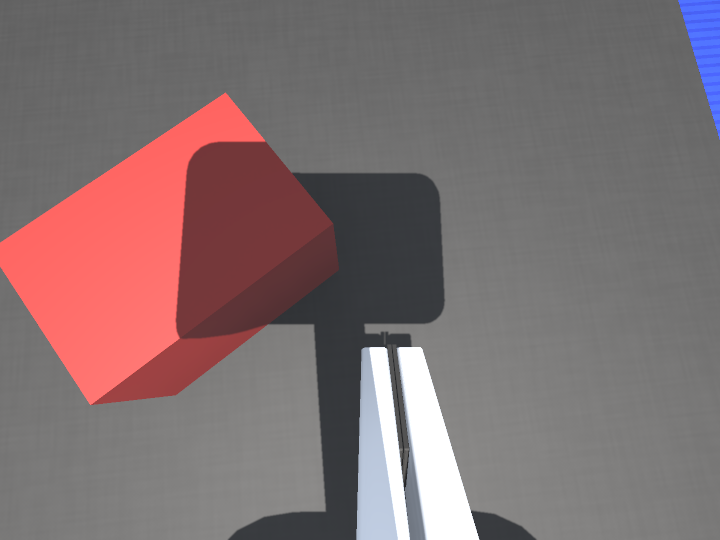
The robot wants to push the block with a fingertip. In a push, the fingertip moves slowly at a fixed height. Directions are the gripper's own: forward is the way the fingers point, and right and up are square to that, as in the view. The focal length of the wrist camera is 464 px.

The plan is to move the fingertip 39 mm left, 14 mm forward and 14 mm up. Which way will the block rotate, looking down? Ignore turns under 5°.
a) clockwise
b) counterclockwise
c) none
c

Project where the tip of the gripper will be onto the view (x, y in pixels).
(244, 289)

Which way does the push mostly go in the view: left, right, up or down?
left

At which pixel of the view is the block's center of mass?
(197, 261)

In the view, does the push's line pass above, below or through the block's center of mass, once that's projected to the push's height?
Through it

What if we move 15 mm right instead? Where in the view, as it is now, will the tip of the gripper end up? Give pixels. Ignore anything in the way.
(448, 361)
